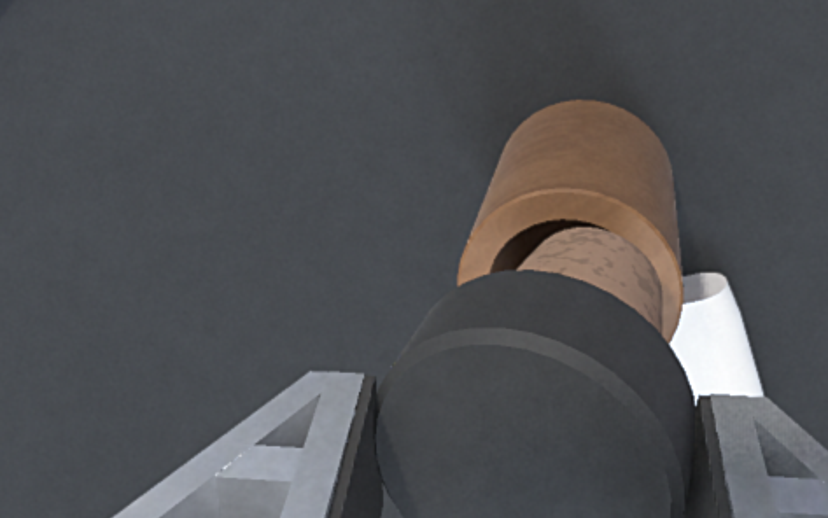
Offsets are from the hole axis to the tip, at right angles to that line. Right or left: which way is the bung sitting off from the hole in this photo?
right
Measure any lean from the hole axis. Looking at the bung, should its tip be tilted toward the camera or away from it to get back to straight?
away
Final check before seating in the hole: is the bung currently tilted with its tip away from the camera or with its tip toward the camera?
It is tilted with its tip 4° toward the camera.
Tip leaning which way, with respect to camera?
Toward the camera.
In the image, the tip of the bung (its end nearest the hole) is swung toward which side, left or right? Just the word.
right
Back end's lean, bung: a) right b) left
b
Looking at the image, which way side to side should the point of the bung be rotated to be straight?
Left
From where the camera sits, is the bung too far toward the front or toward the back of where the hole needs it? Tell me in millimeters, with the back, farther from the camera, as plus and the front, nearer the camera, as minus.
-5.8 mm
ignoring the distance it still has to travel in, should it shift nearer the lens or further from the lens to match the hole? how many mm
further from the lens, 5.8 mm
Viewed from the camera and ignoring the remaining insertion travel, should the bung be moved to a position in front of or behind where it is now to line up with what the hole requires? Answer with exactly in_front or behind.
behind
